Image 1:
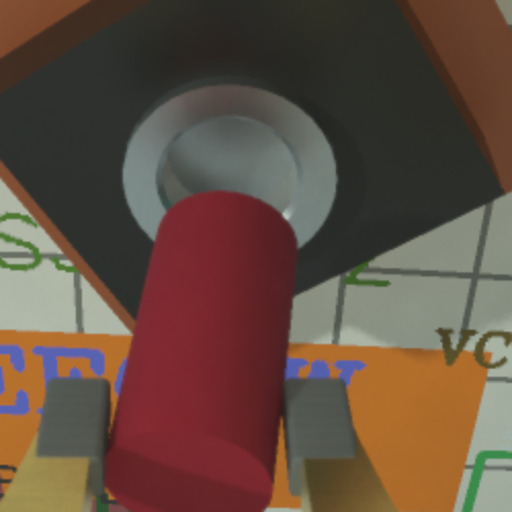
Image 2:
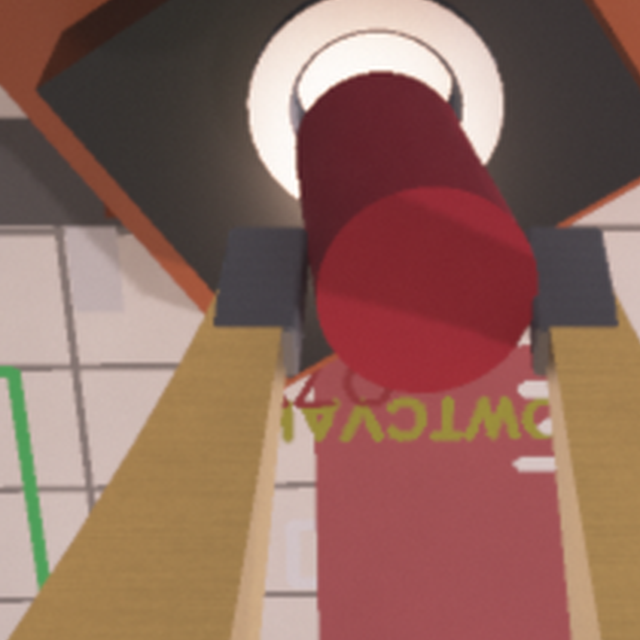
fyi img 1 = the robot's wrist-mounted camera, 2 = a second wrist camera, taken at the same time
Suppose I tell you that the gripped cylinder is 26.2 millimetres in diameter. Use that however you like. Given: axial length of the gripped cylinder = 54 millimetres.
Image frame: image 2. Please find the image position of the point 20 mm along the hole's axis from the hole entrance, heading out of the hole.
[379, 166]

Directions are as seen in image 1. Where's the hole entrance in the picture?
[229, 181]

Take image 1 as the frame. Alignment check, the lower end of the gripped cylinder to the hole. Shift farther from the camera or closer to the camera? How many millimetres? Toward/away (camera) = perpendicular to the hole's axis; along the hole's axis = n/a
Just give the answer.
closer, 2 mm

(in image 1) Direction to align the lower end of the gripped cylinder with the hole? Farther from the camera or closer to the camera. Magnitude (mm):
closer, 2 mm

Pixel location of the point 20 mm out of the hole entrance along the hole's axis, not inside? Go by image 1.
[227, 236]

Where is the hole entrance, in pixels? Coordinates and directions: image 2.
[376, 111]

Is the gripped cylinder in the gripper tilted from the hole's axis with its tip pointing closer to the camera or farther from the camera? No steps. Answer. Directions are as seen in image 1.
closer

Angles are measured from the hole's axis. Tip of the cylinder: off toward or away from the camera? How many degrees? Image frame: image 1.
Toward, 9°

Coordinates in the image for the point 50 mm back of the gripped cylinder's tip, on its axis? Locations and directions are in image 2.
[424, 280]

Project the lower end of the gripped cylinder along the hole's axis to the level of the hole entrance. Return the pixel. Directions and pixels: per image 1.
[229, 191]

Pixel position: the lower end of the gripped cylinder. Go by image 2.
[379, 153]

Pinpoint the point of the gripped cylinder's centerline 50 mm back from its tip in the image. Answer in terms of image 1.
[190, 464]

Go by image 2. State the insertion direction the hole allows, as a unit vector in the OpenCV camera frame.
[-0.05, -0.48, 0.88]

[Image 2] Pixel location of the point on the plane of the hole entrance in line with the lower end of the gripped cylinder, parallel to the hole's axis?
[376, 98]

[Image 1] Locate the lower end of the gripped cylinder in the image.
[227, 245]

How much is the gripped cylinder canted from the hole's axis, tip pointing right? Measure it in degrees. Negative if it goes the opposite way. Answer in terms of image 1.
5

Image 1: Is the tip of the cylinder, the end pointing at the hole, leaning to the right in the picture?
Yes

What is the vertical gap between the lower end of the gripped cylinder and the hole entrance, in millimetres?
20 mm

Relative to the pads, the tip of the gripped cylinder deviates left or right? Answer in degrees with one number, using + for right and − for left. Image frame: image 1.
8

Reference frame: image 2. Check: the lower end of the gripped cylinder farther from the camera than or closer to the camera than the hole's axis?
closer
